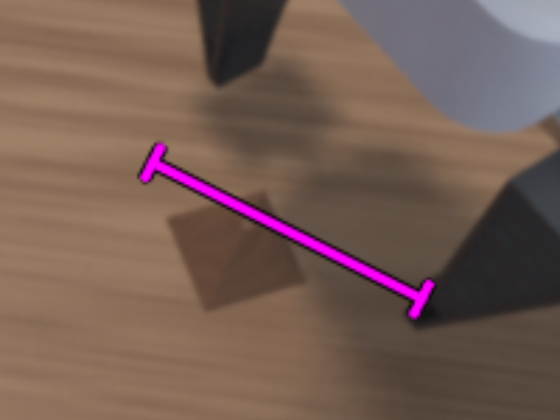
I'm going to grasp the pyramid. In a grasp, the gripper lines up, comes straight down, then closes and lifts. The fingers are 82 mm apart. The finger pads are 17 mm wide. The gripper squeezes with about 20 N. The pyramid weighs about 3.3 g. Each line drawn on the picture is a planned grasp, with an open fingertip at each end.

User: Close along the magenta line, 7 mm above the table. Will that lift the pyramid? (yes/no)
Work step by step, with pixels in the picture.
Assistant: Open fingertips: (152, 162) and (421, 298)
Way in: clear.
The fingers overlap it by 9 mm from their tips.
They meet a corner or a slope.
That's too steep for friction to hold.
Answer: no
